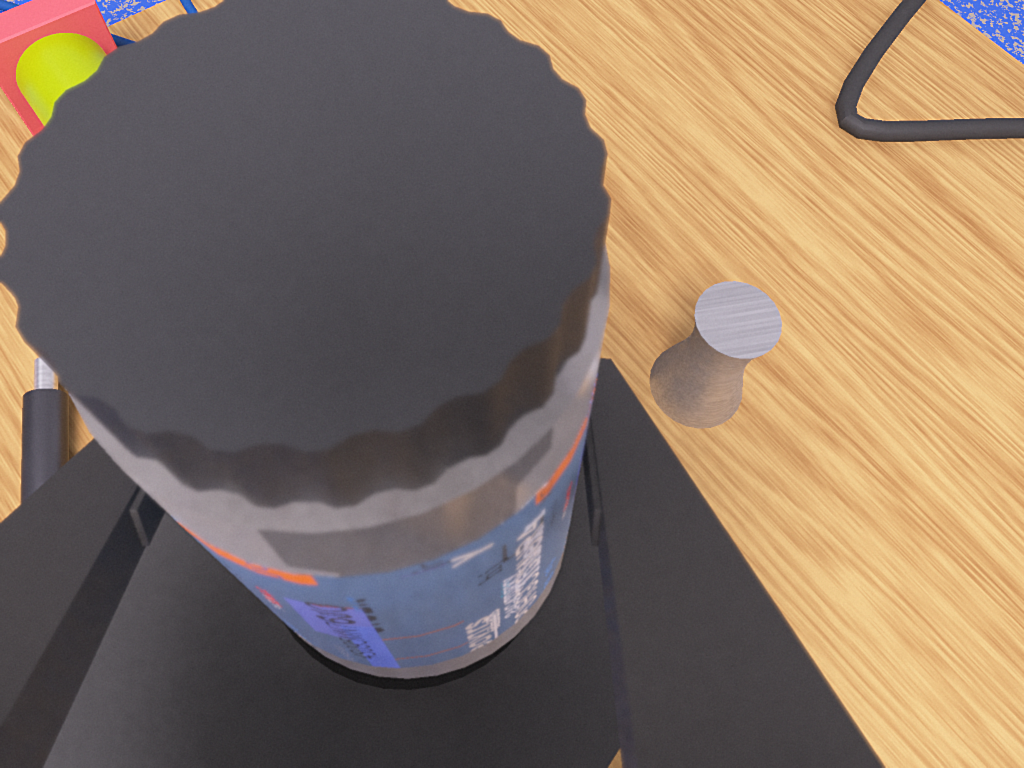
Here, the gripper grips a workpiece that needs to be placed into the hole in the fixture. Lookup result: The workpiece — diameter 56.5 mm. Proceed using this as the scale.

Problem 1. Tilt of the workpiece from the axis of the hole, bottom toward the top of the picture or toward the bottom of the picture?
Down

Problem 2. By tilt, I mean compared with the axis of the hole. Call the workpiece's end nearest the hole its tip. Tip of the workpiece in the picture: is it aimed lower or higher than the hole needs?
lower

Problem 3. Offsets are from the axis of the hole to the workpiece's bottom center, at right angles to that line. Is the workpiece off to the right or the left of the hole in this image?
The right

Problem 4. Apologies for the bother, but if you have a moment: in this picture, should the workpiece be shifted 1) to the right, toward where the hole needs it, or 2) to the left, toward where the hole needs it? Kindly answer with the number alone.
2

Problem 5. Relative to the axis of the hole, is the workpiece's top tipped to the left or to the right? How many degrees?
Left, 3.8°

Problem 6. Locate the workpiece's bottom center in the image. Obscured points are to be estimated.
[415, 521]

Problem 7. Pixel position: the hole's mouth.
[409, 539]

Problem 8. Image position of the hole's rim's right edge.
[551, 541]

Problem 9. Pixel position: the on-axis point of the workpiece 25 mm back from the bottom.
[399, 470]

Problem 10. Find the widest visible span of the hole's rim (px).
289 px

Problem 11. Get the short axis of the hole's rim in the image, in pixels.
277 px

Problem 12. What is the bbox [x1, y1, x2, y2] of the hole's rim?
[265, 408, 550, 689]

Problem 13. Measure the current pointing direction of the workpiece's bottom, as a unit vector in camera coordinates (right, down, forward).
[0.00, 0.48, 0.88]

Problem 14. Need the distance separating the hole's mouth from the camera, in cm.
17.3 cm

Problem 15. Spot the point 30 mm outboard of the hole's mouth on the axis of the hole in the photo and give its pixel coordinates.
[402, 495]

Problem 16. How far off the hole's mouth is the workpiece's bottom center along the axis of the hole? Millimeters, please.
Can't tell exactly from nearly end-on: about 6 to 24 mm. A side view would help.

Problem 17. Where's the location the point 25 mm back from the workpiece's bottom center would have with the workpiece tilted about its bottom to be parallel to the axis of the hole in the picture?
[409, 480]

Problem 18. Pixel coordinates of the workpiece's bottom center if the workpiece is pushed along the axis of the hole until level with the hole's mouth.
[418, 540]
